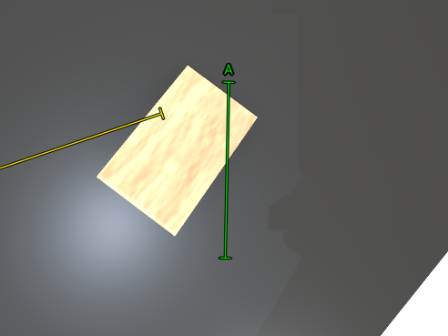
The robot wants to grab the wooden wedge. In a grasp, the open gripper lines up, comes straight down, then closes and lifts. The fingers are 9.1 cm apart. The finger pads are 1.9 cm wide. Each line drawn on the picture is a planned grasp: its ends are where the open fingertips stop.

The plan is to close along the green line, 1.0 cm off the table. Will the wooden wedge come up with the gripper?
No
